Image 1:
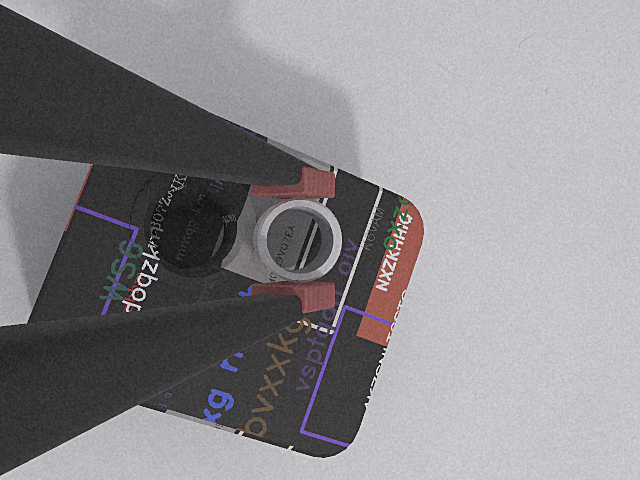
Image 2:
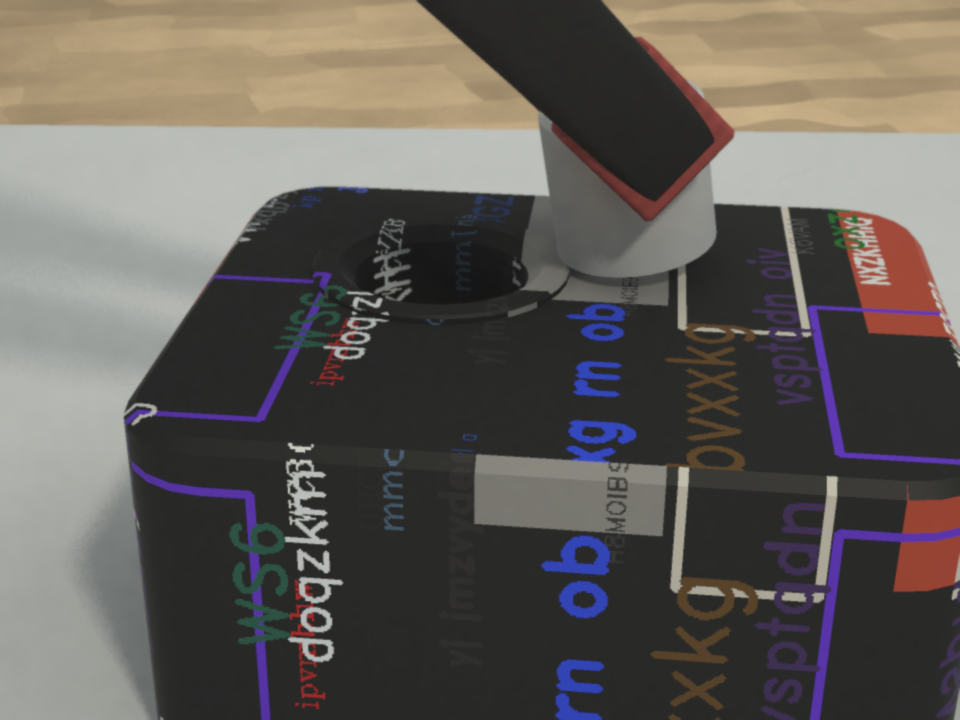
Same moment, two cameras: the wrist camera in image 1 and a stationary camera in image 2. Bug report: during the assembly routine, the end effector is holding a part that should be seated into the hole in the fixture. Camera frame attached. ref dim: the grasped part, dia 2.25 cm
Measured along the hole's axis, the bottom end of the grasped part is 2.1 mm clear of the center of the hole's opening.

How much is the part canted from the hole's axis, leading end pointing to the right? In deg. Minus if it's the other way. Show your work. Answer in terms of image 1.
Leading end at [291, 239]
20 mm back along its center line: [299, 240]
If it were straight, that would be at [312, 239]
The difference has a component of 12.3 px to the left
At about 3.61 px/mm, that's 12.3 / 3.61 = 3.4 mm
Its rear end leans asin(3.4 / 20) = 10° that way, so its leading end points to the right
So: 10

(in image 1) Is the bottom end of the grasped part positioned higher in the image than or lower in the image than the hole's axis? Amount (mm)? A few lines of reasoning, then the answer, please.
Leading end at [291, 239], hole at [195, 227]
Gap along the axis ≈ 2.1 mm
Pushed straight in, it lands at [289, 239]
Its miss has a component of 11.9 px toward the bottom of the picture
Scale that way ≈ 3.47 px/mm
Offset = 11.9 / 3.47 = 3.4 mm
So: 3.4 mm lower

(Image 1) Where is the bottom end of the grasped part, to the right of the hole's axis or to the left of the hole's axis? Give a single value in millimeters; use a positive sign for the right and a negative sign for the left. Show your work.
Leading end at [291, 239], hole at [195, 227]
Gap along the axis ≈ 2.1 mm
Pushed straight in, it lands at [289, 239]
Its miss has a component of 94.0 px to the right
Scale that way ≈ 3.41 px/mm
Offset = 94.0 / 3.41 = 27.6 mm
So: 27.6

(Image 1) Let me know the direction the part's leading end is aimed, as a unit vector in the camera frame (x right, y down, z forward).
[-0.15, -0.01, 0.99]

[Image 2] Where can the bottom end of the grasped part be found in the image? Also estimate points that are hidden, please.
[636, 240]

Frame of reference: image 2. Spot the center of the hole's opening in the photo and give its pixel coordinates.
[441, 261]

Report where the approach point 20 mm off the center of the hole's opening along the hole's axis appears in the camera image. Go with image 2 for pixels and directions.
[440, 124]

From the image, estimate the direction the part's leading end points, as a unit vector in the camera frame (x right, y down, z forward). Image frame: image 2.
[0.16, 0.86, 0.49]

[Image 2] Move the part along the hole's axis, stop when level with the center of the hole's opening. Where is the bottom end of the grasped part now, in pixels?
[635, 253]

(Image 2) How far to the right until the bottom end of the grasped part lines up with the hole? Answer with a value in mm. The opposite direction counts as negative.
-27.4
